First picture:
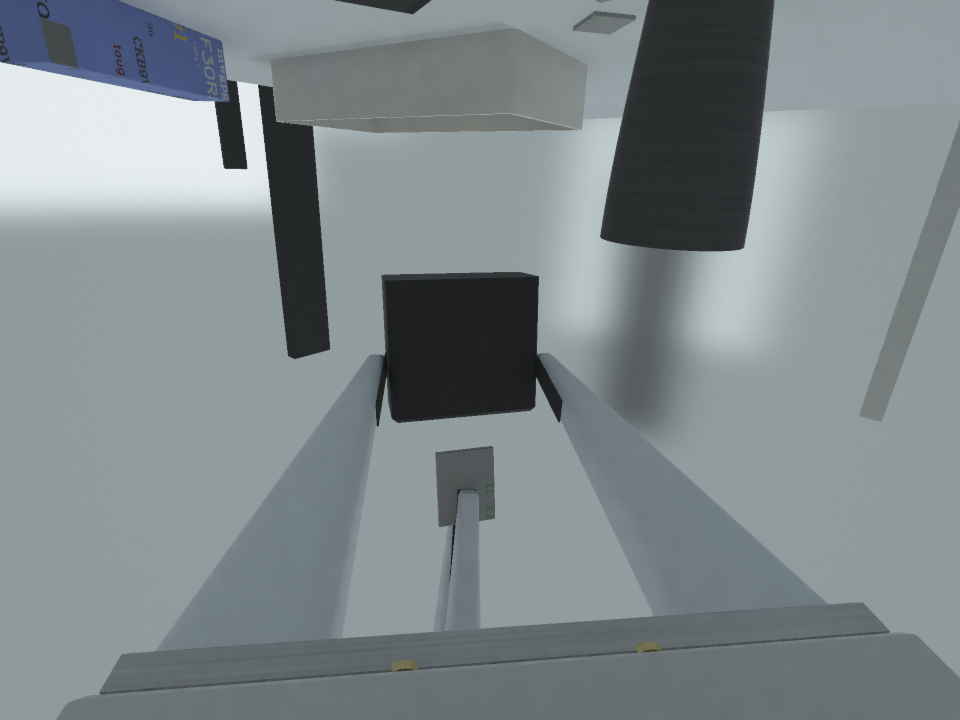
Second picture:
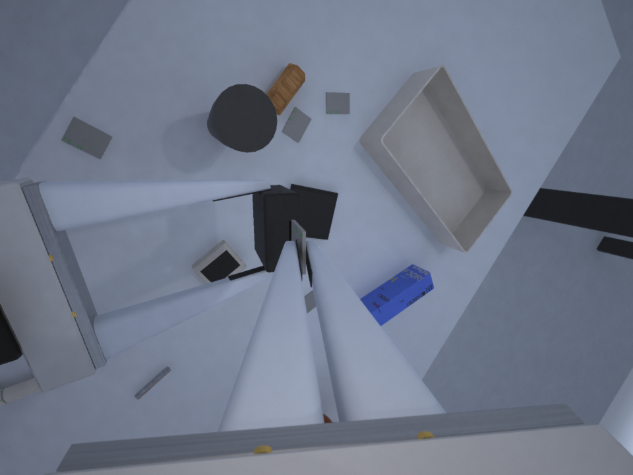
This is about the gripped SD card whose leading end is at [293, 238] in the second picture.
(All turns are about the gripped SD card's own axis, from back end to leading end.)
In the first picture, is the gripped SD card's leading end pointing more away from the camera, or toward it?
toward
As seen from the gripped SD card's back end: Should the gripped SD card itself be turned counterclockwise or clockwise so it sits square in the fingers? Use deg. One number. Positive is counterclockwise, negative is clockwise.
-1
